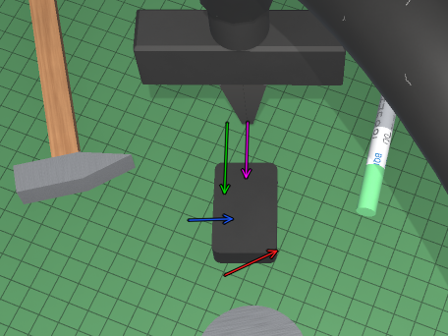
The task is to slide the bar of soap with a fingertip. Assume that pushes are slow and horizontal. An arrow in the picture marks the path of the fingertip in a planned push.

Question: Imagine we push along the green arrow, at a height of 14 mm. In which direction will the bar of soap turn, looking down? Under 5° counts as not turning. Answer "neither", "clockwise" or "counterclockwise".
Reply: counterclockwise
